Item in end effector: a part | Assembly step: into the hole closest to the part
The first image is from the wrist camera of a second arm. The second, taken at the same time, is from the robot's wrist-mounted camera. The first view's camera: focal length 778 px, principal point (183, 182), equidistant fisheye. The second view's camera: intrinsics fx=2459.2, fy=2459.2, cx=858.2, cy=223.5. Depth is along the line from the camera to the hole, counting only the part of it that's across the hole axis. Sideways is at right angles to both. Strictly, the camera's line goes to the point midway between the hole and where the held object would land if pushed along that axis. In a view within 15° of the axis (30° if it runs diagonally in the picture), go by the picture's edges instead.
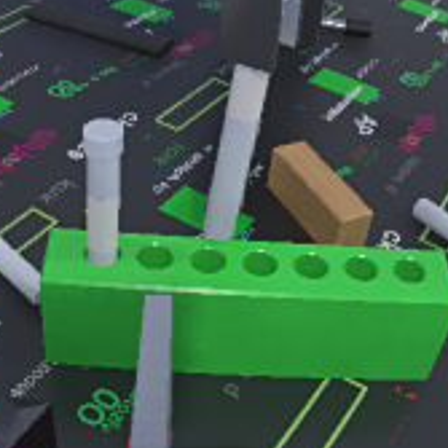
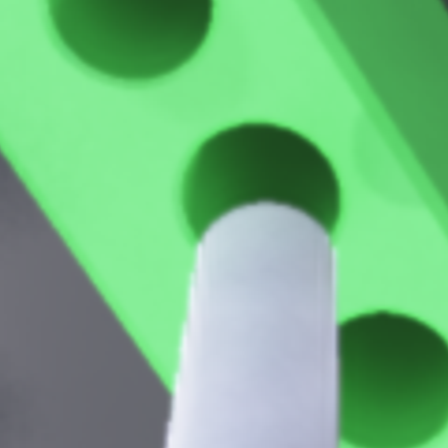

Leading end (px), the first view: (217, 232)
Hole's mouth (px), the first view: (207, 259)
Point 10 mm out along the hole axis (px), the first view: (210, 239)
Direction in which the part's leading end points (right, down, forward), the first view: [-0.15, 0.83, 0.53]
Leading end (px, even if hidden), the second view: (266, 265)
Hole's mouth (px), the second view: (260, 199)
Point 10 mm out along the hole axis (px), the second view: (241, 237)
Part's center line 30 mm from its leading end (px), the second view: (256, 419)
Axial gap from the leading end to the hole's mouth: 0.0124 m
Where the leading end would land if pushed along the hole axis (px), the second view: (289, 217)
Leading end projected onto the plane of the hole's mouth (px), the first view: (214, 257)
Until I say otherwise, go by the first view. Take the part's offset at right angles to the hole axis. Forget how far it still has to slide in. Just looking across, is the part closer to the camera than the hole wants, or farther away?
farther away
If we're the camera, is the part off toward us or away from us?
away from us
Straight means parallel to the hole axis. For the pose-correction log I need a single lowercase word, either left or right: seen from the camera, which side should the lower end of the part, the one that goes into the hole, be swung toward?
right
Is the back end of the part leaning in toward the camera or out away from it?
away
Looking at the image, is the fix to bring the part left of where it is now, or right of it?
The fix is to bring it left.
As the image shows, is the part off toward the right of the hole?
Yes
